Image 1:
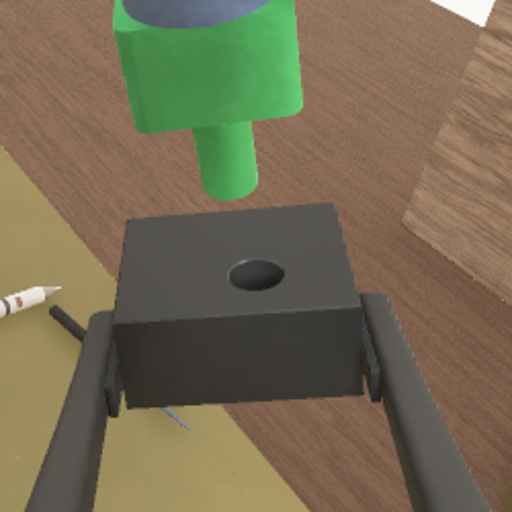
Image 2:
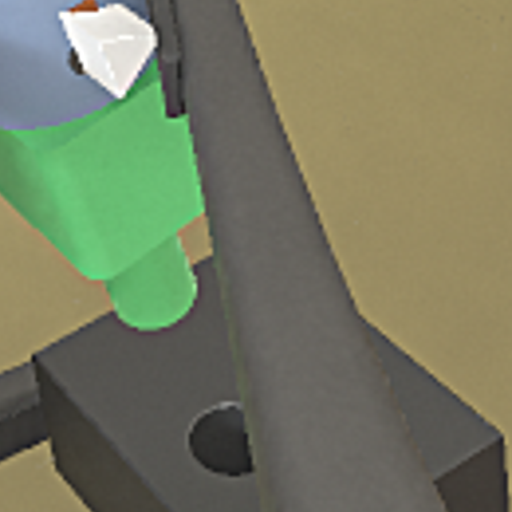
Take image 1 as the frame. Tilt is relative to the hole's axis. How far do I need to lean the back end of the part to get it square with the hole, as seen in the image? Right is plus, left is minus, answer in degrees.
2°
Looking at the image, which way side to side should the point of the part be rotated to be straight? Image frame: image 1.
Left
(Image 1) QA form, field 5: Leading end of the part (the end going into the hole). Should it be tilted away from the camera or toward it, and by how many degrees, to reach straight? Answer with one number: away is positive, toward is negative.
-10°
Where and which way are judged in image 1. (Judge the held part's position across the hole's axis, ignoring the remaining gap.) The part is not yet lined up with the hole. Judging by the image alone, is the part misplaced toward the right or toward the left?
Toward the left
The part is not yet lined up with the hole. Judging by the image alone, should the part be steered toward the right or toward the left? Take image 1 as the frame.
Toward the right
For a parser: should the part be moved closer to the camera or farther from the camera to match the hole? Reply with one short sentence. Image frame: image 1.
It should be moved farther from the camera.
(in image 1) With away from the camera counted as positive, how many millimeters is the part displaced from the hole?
-4.5 mm
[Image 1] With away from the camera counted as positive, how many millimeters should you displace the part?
4.5 mm
